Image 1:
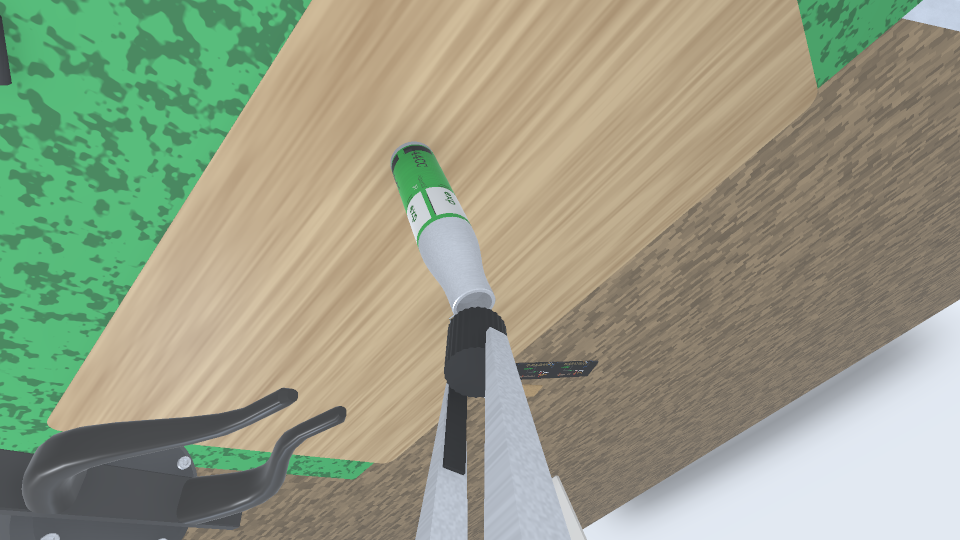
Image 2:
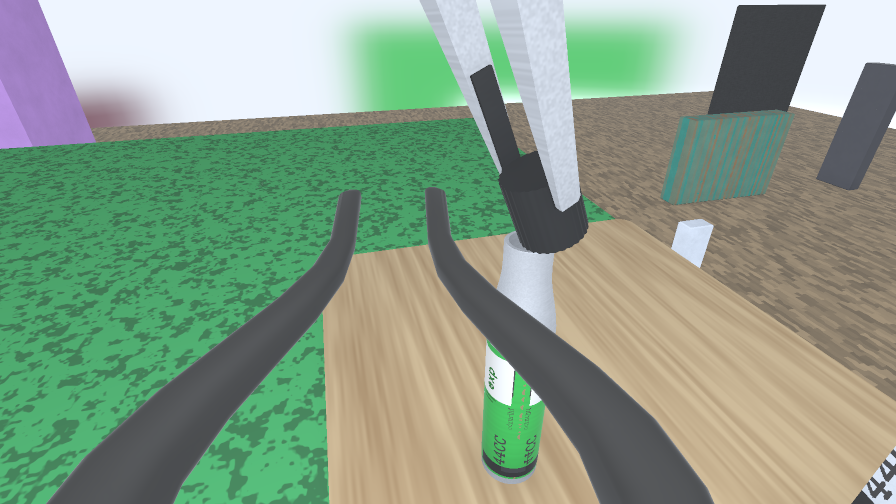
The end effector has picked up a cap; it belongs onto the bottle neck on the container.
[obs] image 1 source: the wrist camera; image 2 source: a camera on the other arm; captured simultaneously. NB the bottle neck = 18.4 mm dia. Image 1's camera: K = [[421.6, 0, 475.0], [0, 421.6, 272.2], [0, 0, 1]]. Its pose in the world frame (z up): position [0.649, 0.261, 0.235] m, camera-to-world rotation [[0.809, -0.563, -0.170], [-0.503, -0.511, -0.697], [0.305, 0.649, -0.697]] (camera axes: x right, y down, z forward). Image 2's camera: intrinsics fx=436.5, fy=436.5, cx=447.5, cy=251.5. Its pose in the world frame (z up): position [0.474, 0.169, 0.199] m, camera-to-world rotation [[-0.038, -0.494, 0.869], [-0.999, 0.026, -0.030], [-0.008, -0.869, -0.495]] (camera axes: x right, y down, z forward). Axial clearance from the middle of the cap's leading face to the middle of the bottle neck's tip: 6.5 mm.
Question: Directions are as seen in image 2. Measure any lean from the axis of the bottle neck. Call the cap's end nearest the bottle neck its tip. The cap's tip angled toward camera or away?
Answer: away

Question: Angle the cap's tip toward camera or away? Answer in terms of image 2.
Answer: toward

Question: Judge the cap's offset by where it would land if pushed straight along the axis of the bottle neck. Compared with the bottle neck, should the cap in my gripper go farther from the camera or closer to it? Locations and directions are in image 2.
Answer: It should go farther from the camera.

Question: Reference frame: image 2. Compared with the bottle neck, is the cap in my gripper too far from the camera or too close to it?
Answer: It's too close to the camera.

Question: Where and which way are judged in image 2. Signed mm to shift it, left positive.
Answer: 8 mm

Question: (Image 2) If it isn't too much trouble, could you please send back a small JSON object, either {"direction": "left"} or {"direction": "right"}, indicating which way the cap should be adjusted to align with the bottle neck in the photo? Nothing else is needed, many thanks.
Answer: {"direction": "left"}

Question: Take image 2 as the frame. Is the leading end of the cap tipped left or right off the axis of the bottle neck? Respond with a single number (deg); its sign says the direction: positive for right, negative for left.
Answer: 18

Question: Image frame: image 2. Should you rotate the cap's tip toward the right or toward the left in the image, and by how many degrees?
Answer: Toward the left, 18°
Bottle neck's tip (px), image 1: (474, 305)
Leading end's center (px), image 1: (477, 330)
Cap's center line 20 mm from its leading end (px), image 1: (477, 363)
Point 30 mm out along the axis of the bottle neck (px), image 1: (499, 364)
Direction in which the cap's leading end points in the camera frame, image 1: [0.00, -0.48, 0.87]
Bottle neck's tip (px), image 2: (529, 240)
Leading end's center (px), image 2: (552, 230)
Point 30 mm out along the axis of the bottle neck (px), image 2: (537, 159)
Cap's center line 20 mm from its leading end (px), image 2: (538, 182)
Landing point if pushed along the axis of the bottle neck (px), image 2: (550, 246)
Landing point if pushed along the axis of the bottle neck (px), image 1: (472, 319)

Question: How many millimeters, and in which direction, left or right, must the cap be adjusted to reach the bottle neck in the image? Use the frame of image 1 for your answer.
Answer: 3 mm, right

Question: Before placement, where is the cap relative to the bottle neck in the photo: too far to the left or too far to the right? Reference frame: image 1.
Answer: It's too far to the left.
